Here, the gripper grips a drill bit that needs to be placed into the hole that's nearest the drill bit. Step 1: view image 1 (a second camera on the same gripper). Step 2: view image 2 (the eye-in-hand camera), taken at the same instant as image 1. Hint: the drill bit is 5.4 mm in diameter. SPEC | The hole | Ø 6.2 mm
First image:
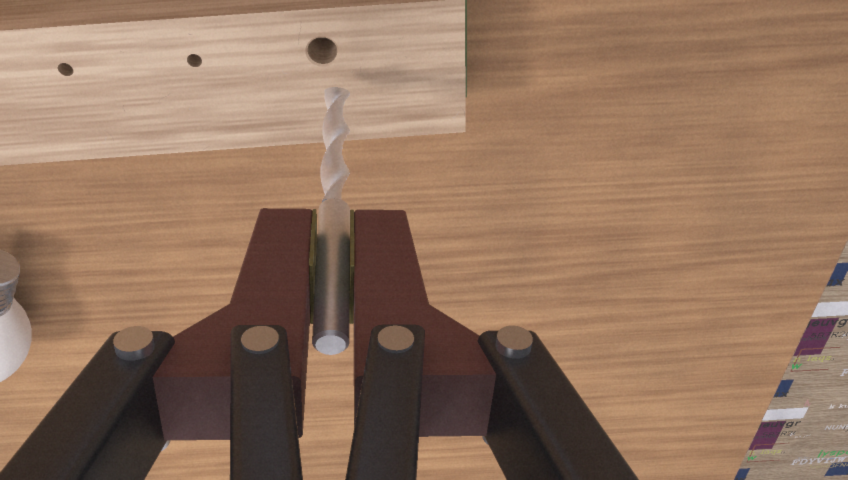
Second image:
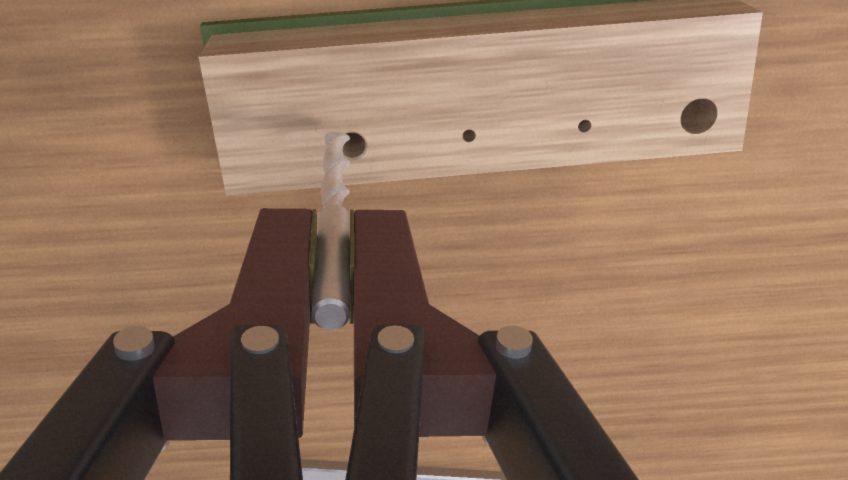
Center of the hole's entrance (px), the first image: (322, 51)
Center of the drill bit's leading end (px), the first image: (337, 92)
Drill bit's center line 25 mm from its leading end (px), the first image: (335, 165)
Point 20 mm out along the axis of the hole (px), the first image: (319, 103)
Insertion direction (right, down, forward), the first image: [-0.07, -0.67, 0.74]
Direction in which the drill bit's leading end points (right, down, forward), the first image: [-0.07, -0.67, 0.74]
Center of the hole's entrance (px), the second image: (351, 145)
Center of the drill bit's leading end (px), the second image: (337, 137)
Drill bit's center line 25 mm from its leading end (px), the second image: (335, 186)
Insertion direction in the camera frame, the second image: [-0.08, -0.48, 0.87]
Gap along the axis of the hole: 8 mm
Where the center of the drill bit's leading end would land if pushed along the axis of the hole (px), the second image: (337, 124)
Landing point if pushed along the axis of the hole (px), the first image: (337, 73)
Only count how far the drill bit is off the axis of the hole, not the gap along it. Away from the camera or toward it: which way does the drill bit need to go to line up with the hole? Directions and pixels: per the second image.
away
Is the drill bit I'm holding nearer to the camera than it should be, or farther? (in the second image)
It's nearer than it should be.
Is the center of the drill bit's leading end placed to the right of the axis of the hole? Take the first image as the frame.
Yes
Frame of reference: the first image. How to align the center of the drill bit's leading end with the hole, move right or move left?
Left
